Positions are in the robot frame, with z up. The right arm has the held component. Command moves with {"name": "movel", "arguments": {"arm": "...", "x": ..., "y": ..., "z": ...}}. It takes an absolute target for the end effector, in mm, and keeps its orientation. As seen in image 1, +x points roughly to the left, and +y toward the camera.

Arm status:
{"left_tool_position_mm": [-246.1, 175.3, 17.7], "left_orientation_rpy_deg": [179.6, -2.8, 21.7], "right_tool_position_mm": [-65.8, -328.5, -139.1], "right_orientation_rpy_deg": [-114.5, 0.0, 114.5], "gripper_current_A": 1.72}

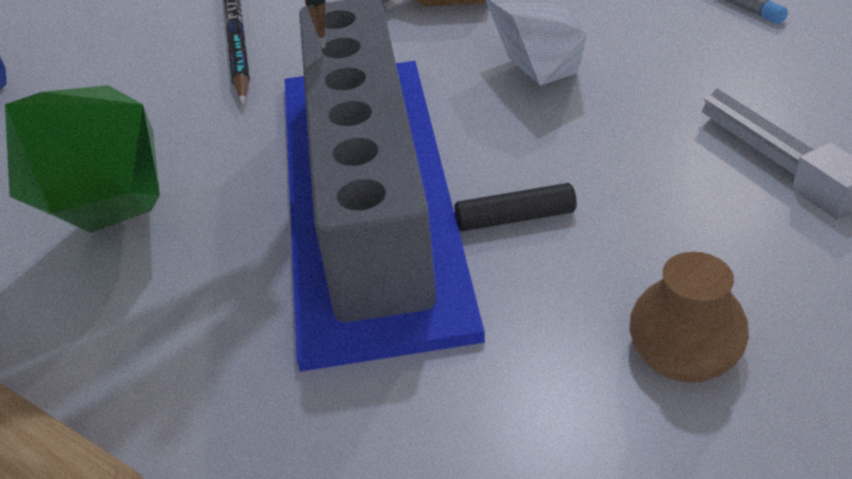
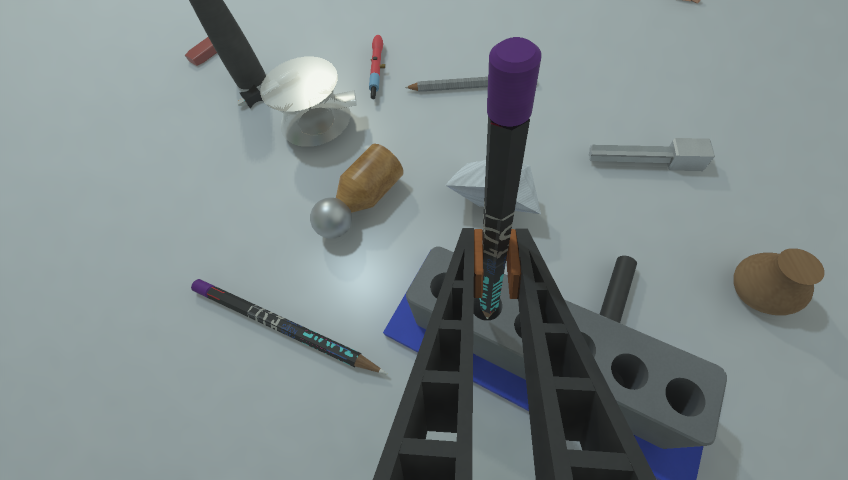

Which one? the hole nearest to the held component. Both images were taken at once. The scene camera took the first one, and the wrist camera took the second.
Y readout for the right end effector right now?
-328.5 mm
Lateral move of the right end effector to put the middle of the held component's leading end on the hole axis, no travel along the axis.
{"name": "movel", "arguments": {"arm": "right", "x": -71.6, "y": -331.3, "z": -139.1}}
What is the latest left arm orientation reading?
[179.6, -2.8, 21.7]
